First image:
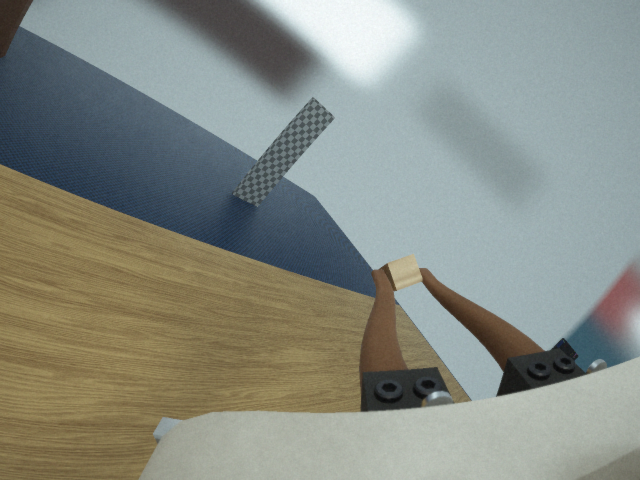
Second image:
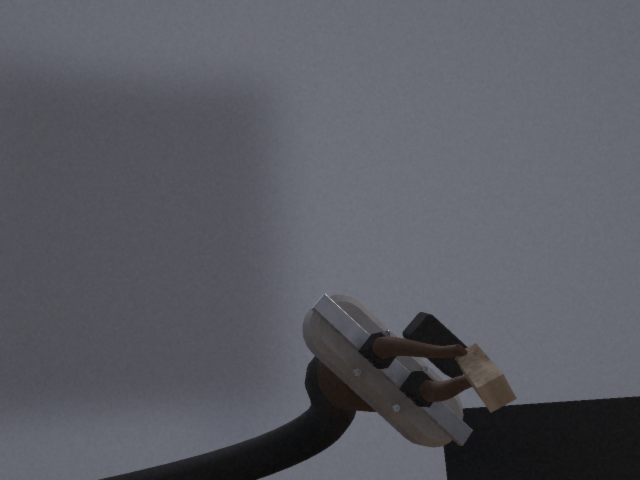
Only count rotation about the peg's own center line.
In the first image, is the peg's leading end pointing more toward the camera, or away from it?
away
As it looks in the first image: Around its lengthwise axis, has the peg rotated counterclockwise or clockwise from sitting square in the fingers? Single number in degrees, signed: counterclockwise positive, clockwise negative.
17
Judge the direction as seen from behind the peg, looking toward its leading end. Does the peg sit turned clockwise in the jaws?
no
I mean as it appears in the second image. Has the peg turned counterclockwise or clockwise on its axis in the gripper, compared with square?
clockwise
